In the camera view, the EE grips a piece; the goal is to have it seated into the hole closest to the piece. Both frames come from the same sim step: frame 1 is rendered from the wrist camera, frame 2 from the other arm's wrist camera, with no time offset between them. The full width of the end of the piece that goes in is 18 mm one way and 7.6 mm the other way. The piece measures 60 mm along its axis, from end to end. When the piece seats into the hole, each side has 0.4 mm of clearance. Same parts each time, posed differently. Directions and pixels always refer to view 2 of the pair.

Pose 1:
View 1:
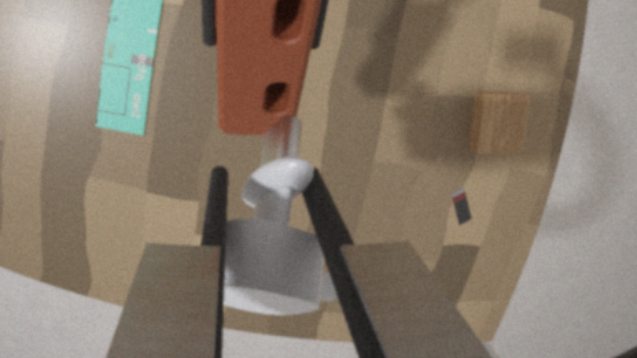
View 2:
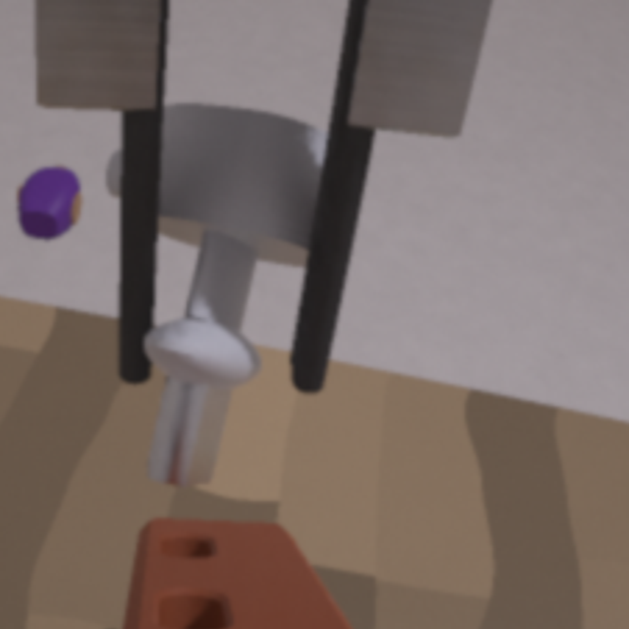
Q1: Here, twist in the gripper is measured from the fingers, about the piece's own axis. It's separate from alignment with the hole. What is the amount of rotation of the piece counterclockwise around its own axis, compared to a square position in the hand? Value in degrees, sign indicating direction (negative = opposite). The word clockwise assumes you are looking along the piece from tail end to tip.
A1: -23.4
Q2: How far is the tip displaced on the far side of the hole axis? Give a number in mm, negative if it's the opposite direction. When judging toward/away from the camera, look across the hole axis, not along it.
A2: 1.3
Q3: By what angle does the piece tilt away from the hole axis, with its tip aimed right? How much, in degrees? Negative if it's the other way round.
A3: -9.5
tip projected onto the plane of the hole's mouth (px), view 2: (175, 542)

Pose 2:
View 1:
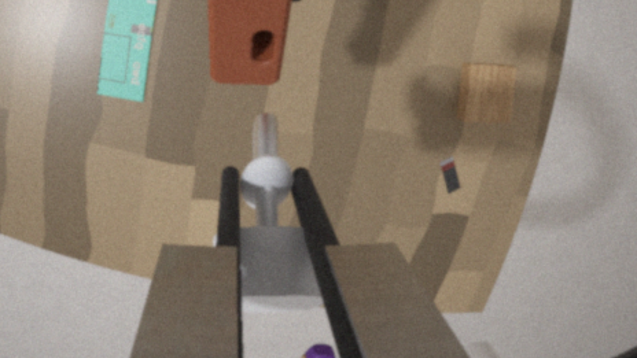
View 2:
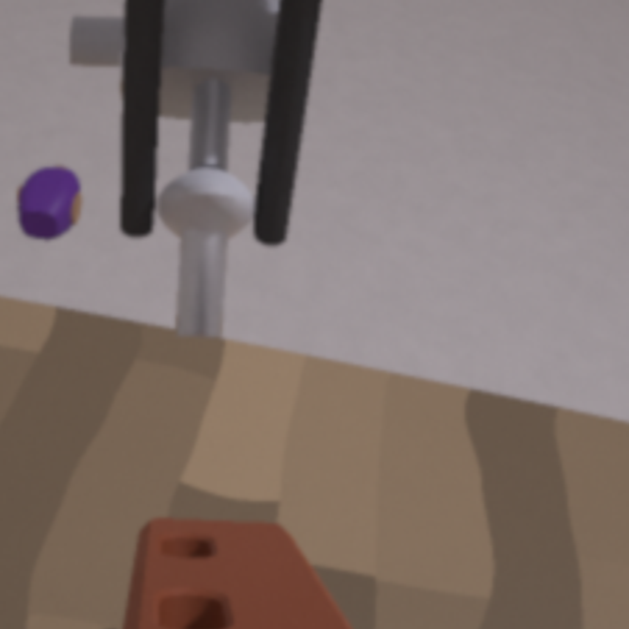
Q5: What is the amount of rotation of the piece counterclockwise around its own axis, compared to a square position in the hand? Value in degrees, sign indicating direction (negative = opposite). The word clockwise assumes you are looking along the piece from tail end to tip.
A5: 0.0
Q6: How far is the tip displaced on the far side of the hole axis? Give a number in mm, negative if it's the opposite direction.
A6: 0.0
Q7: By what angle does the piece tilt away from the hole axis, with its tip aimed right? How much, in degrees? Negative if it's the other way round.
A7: 0.0
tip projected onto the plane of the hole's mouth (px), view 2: (186, 544)

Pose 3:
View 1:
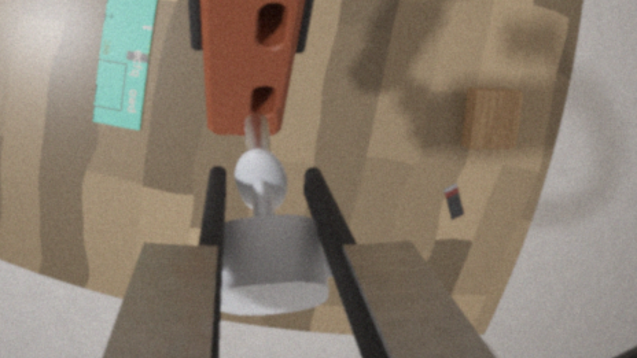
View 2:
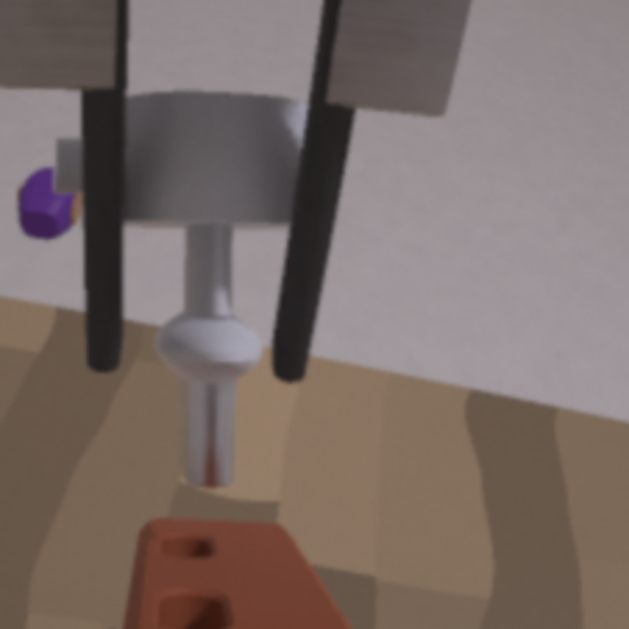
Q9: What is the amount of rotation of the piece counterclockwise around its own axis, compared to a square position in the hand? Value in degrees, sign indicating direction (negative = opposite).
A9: 9.1
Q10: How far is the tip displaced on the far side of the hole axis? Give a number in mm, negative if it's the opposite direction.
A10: -1.6
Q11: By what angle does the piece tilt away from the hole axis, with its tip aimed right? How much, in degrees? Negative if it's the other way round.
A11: 2.2
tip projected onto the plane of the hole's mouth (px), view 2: (200, 547)

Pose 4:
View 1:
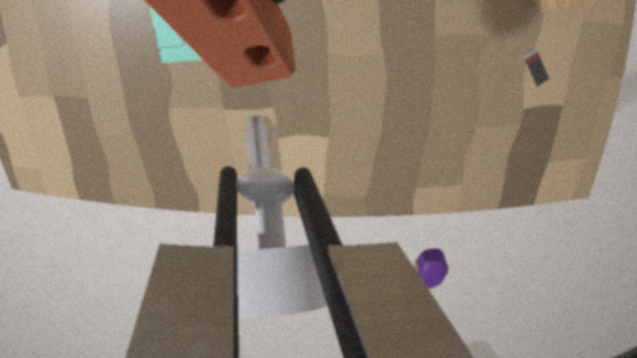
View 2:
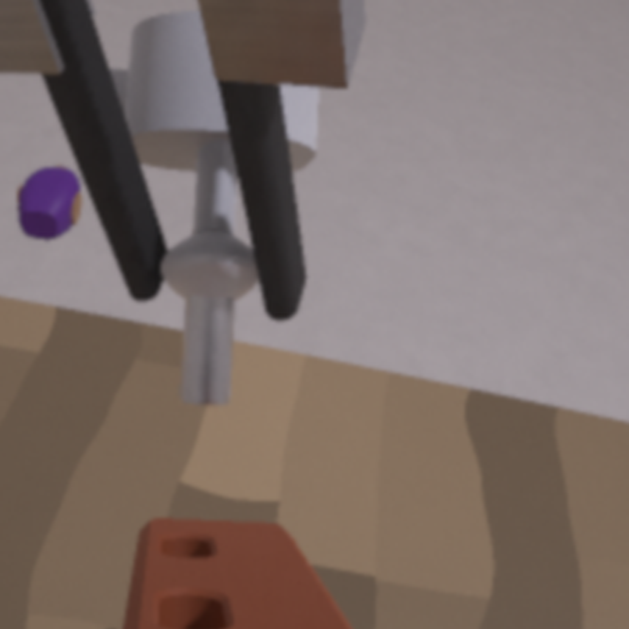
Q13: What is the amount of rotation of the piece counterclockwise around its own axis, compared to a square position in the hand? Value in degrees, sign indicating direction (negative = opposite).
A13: 20.4
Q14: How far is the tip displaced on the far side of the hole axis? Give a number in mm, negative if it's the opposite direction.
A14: -2.9
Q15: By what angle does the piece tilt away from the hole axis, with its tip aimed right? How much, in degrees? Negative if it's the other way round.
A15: 0.0
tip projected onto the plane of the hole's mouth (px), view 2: (195, 548)

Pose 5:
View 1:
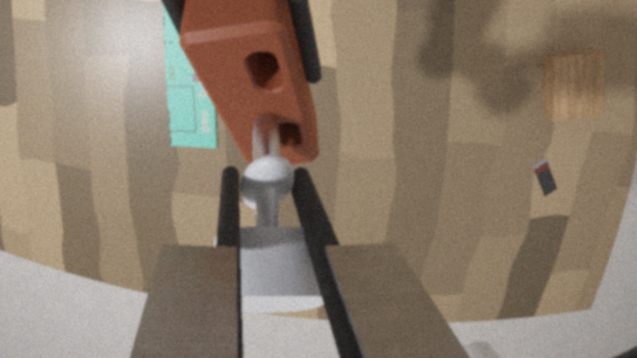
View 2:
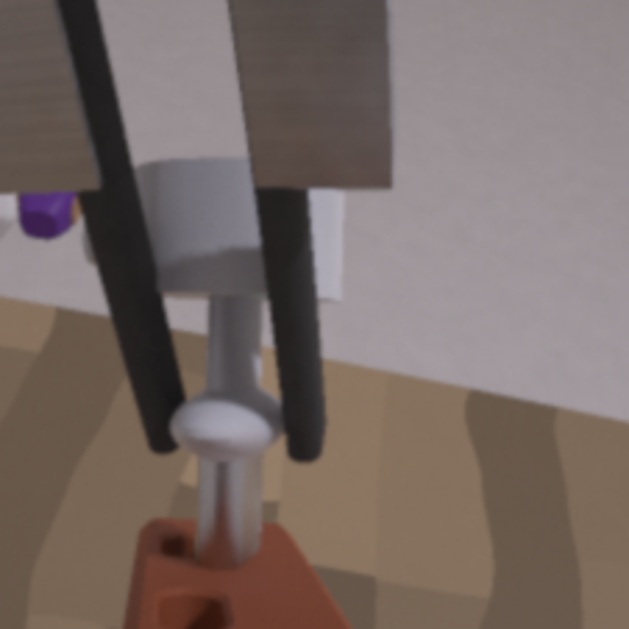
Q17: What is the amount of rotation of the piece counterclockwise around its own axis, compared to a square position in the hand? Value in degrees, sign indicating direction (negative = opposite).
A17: -3.0
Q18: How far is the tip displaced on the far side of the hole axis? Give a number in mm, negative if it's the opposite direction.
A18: -9.2
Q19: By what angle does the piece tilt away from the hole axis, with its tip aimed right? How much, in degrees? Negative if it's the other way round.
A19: 1.4
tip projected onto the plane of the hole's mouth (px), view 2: (228, 559)

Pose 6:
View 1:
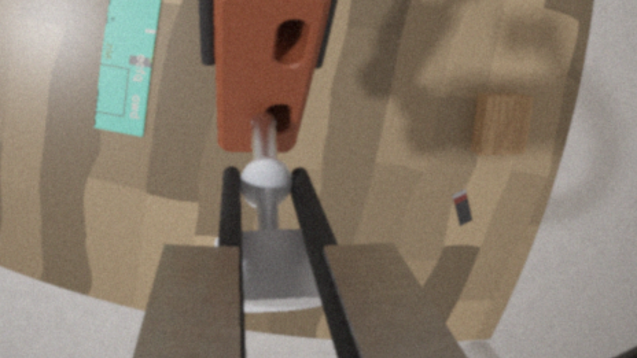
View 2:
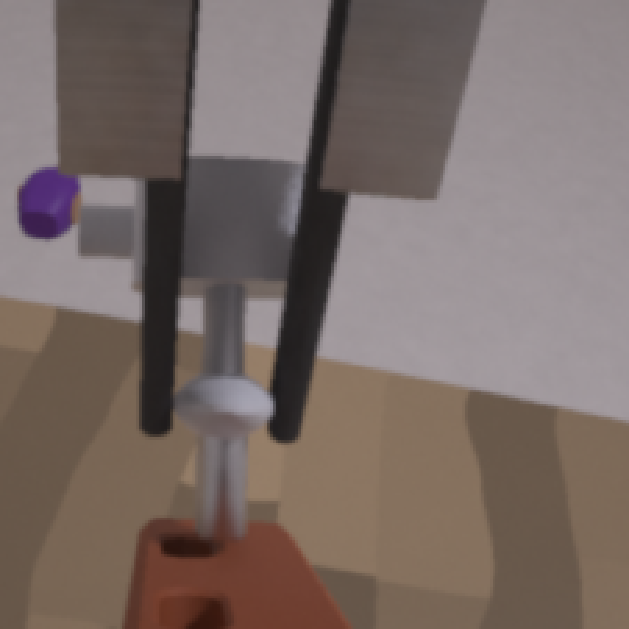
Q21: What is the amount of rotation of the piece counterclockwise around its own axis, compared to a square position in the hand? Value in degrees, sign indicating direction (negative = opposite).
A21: 3.2
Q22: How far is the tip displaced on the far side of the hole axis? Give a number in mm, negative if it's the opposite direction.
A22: 0.0
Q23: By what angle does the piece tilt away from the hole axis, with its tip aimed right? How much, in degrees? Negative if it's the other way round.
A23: 1.9
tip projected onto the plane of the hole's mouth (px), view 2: (218, 546)
